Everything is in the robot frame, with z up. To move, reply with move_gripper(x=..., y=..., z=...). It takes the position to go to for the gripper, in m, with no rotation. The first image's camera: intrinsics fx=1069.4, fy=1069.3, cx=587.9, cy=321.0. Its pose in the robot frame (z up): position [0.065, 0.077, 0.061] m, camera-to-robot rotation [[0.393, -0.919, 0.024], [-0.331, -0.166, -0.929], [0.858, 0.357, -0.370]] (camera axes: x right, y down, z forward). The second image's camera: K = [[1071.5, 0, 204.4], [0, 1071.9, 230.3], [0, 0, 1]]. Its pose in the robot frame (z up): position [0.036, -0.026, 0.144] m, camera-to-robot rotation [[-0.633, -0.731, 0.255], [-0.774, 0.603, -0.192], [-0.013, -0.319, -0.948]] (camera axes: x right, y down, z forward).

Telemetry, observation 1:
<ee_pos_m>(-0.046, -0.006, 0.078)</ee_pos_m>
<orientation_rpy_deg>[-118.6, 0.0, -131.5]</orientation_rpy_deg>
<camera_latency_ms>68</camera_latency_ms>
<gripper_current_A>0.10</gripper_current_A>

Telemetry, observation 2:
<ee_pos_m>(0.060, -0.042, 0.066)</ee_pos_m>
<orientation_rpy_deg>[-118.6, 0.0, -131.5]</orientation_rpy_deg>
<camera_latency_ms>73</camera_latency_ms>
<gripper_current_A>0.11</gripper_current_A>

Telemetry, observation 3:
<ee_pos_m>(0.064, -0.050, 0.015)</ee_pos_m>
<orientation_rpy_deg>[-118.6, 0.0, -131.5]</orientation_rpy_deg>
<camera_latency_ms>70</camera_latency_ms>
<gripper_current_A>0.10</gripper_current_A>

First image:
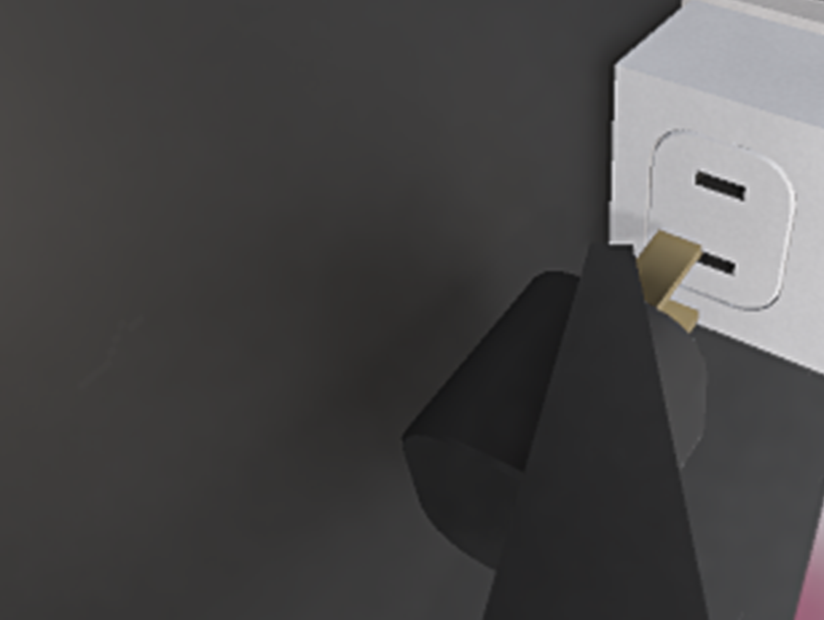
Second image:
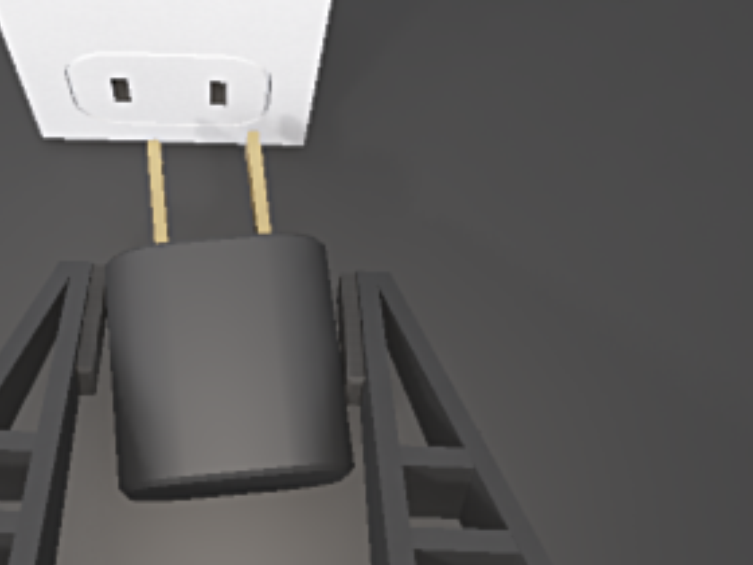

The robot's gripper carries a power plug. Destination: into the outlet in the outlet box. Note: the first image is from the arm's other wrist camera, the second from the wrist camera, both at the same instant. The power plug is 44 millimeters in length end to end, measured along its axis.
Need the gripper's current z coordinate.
0.015
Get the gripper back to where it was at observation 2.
move_gripper(x=0.060, y=-0.042, z=0.066)
